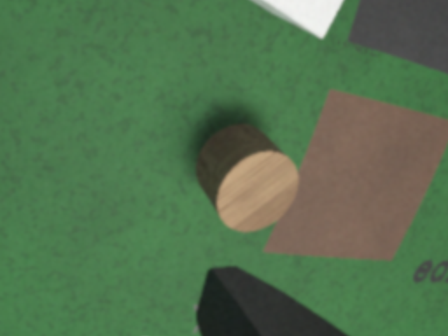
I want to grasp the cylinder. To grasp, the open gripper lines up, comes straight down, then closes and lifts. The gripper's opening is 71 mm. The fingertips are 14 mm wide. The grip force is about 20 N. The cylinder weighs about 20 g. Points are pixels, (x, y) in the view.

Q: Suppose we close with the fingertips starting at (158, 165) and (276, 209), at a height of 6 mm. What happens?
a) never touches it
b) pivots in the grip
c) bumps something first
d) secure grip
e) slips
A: d
